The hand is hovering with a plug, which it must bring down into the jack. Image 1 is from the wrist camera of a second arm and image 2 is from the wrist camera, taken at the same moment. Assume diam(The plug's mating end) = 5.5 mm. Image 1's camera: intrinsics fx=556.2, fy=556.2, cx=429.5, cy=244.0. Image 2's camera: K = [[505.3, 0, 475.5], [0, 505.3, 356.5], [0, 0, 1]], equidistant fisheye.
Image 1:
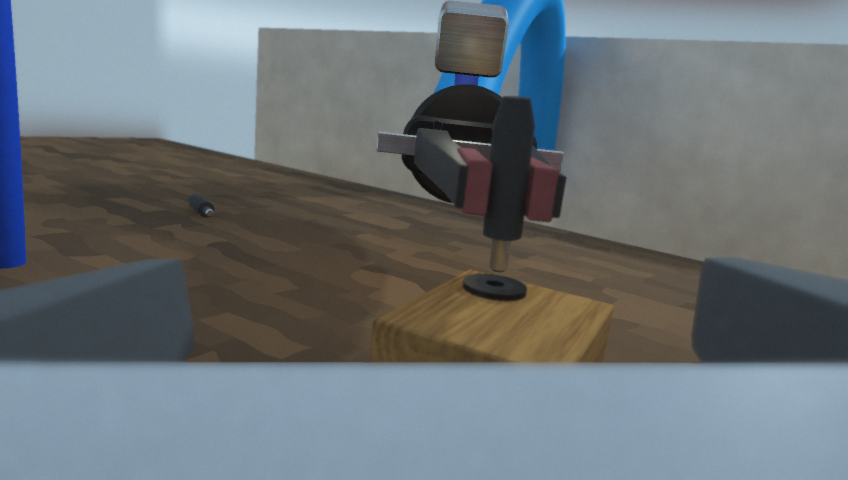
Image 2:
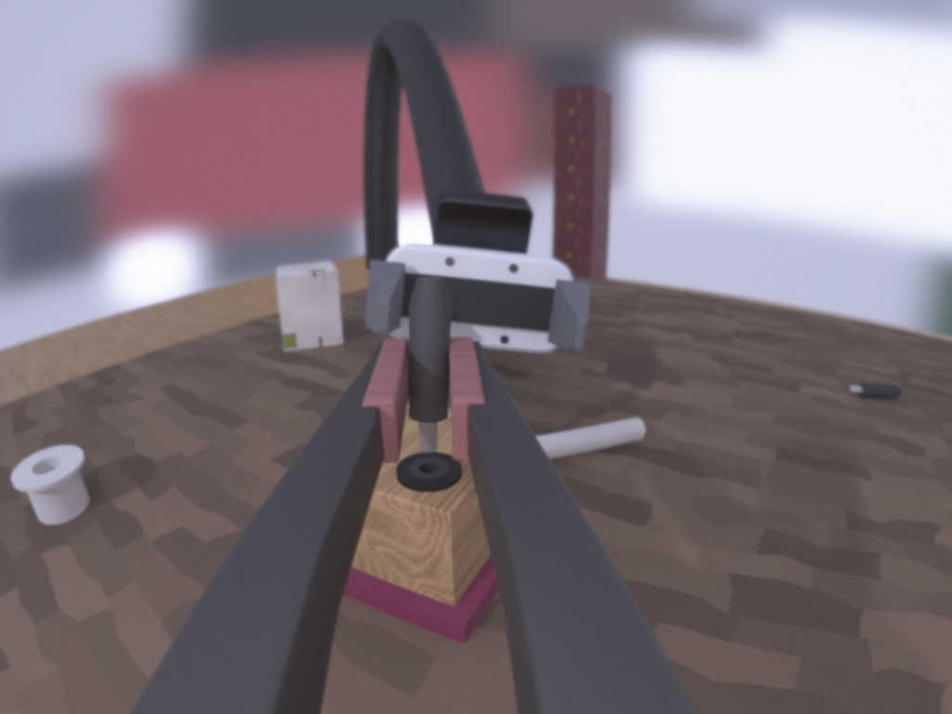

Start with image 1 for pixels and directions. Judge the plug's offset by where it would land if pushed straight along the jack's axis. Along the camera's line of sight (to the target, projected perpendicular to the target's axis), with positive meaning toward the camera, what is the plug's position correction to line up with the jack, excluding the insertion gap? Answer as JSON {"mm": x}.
{"mm": -1.6}
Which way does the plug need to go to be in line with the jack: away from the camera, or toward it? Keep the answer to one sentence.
It needs to go away from the camera.
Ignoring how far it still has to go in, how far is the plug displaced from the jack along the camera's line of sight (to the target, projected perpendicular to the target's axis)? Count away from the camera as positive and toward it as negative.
-1.6 mm
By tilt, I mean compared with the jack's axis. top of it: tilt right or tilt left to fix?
right
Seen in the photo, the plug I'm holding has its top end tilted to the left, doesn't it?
Yes
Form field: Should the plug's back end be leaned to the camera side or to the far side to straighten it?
The back end should be leaned 6° to the far side.
